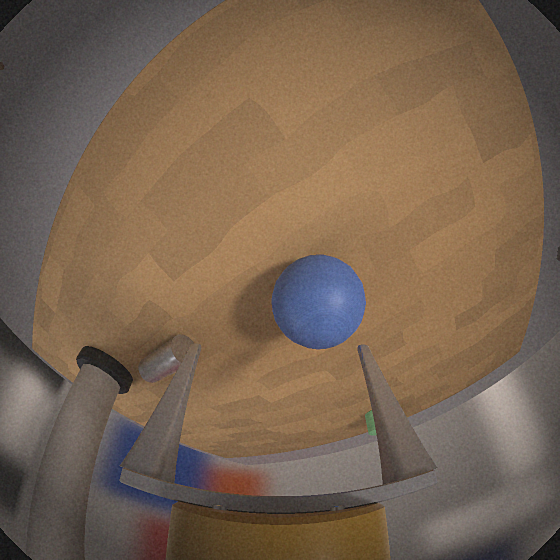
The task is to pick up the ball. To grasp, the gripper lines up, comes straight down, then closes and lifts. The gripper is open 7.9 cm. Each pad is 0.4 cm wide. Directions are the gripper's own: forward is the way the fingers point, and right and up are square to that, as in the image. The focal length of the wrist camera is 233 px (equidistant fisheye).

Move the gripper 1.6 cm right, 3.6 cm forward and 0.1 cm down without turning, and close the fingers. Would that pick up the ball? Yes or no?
Yes

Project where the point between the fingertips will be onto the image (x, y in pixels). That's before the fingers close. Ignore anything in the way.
(306, 302)

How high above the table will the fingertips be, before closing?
2.8 cm

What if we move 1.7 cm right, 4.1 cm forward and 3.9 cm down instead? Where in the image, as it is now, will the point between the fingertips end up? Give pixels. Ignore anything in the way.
(302, 337)

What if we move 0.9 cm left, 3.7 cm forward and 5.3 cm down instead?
(267, 353)
